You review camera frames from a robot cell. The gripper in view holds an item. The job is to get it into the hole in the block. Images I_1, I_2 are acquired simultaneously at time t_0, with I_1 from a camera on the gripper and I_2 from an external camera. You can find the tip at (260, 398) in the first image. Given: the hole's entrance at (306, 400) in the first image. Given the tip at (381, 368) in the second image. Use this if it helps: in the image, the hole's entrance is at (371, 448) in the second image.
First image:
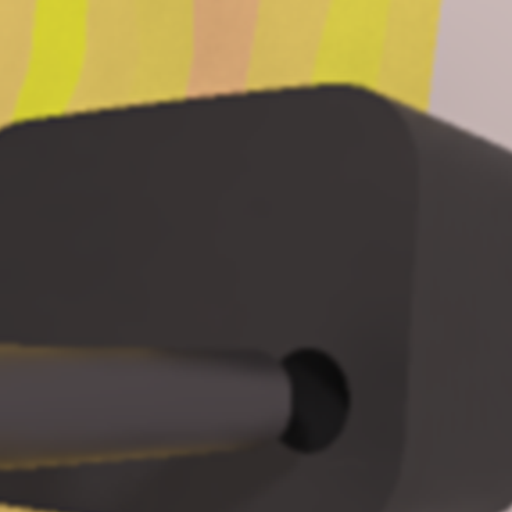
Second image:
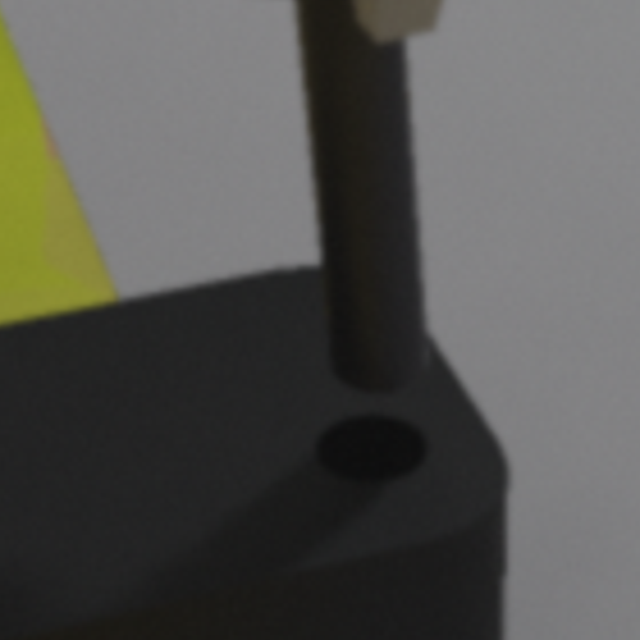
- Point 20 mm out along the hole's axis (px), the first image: (178, 397)
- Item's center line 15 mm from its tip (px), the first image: (146, 402)
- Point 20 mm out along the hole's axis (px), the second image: (369, 277)
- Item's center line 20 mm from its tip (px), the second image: (366, 198)
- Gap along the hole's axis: 0.92 cm
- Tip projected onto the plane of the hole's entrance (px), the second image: (381, 445)
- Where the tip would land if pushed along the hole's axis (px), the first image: (315, 399)

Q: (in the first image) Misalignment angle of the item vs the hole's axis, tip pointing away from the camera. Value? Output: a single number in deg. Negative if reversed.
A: -5

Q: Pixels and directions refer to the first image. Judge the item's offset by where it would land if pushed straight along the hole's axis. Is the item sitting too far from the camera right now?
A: No

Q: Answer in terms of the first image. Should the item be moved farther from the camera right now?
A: Yes

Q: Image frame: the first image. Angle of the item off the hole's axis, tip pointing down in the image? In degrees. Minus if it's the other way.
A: -2
